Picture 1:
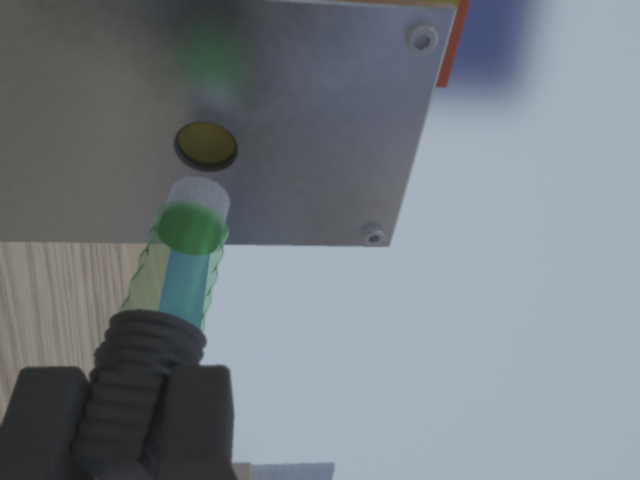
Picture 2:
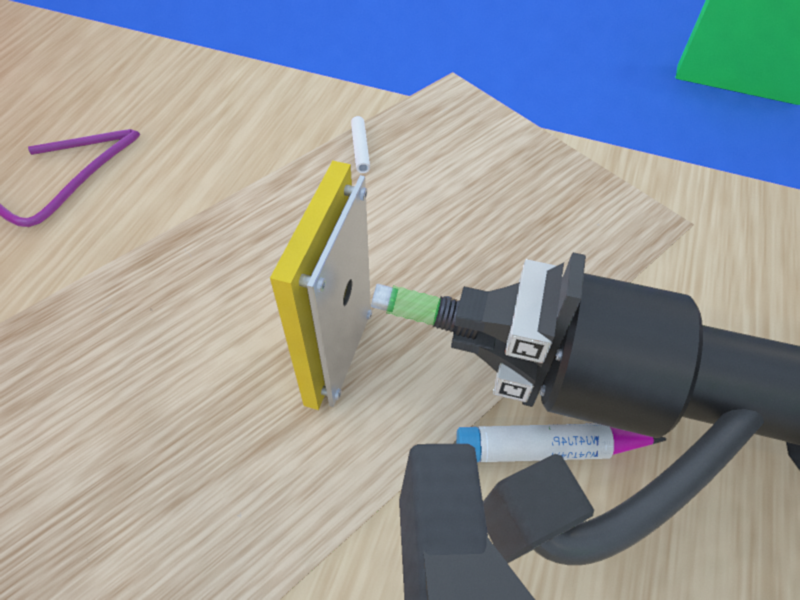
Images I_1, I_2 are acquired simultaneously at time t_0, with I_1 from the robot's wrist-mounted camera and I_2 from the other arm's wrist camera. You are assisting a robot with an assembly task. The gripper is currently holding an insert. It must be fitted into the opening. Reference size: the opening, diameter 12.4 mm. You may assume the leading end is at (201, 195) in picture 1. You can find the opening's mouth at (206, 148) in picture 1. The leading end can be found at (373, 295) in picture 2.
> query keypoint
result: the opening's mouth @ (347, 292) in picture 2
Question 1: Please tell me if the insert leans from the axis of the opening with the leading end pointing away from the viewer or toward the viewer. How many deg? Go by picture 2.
Toward, 9 degrees
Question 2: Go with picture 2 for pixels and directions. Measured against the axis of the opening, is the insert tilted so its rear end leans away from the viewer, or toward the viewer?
Away
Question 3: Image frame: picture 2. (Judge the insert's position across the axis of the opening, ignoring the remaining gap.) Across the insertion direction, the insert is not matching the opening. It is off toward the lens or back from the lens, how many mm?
Back from the lens, 1 mm.
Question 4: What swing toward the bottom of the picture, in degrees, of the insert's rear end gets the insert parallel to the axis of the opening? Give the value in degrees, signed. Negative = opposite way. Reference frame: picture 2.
-1
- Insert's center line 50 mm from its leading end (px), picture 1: (122, 449)
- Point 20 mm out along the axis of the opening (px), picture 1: (196, 213)
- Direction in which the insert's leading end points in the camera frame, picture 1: [0.09, -0.79, 0.61]
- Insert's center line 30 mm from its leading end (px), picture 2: (433, 310)
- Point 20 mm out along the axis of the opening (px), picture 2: (387, 302)
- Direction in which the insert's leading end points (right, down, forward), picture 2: [-0.97, -0.25, 0.00]
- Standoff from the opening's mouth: 13 mm
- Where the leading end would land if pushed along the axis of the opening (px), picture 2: (349, 289)
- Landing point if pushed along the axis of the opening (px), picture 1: (206, 156)
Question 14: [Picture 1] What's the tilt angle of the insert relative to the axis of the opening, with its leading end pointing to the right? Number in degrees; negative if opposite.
+7
